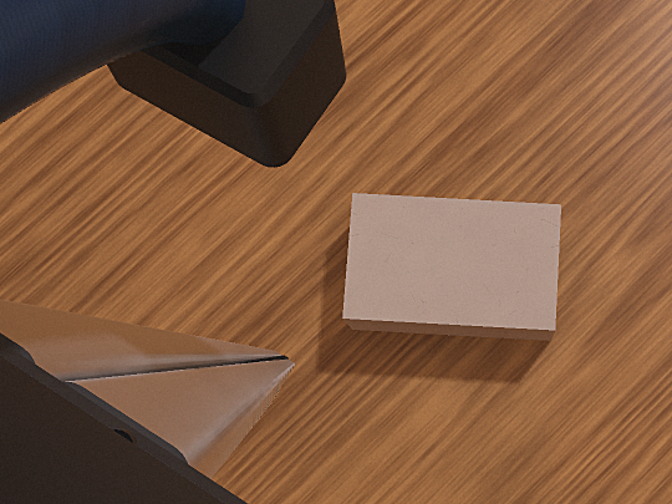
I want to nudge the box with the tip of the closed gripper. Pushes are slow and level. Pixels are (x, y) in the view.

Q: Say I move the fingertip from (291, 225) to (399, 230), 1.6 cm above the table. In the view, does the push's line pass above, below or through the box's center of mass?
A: Above it

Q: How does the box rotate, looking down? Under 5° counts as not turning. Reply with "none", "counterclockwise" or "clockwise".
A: clockwise
